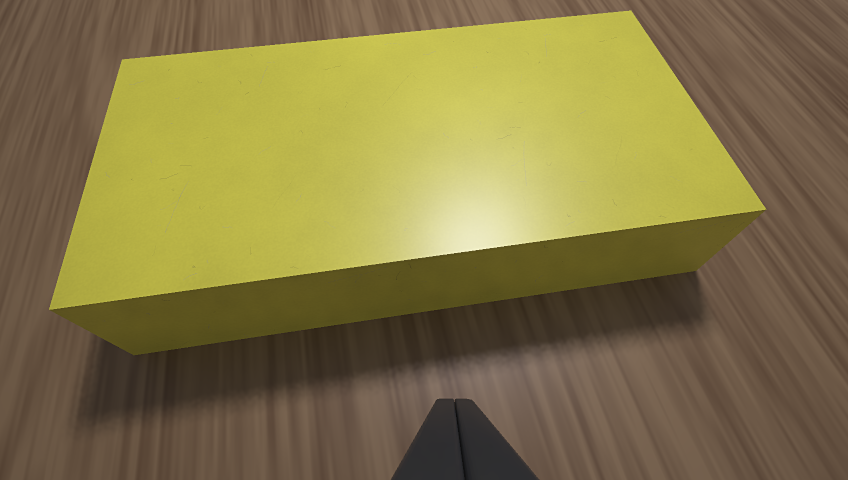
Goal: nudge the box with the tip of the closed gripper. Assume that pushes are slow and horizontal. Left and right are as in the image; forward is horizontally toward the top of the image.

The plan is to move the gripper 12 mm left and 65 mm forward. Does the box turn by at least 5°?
No.

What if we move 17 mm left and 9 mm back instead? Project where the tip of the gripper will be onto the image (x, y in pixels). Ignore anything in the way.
(402, 433)

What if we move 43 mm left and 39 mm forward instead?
(337, 297)

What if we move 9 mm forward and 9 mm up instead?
(454, 369)

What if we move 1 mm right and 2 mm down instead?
(456, 405)

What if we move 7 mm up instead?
(455, 399)
